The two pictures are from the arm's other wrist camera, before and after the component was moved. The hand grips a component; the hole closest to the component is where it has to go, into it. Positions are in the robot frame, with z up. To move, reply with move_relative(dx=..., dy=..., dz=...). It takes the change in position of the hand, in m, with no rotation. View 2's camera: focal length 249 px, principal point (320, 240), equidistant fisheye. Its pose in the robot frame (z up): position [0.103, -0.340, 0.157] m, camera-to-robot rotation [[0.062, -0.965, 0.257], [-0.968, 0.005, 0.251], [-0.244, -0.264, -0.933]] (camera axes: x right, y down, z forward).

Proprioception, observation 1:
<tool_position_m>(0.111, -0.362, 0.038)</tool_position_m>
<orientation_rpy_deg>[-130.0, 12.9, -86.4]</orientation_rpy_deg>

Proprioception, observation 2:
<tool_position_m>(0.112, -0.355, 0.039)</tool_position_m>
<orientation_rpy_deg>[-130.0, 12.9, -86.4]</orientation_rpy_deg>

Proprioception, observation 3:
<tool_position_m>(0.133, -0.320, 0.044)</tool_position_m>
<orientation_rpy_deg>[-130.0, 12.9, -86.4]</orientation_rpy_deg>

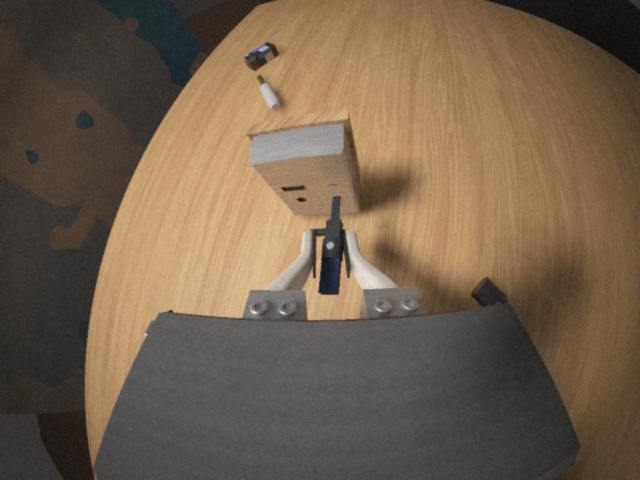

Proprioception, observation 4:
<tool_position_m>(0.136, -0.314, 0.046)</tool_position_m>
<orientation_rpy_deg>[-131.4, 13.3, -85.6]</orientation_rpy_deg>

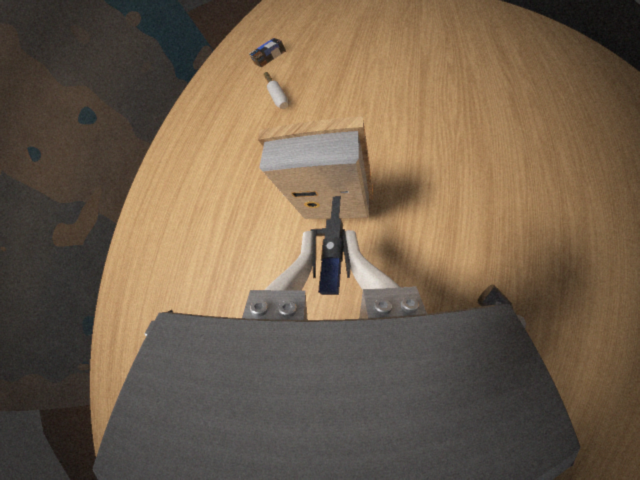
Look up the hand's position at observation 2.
(0.112, -0.355, 0.039)
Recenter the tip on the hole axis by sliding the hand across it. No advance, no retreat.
move_relative(dx=0.000, dy=-0.004, dz=0.000)
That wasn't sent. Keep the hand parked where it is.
move_relative(dx=0.000, dy=0.000, dz=0.000)
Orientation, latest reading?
[-131.4, 13.3, -85.6]
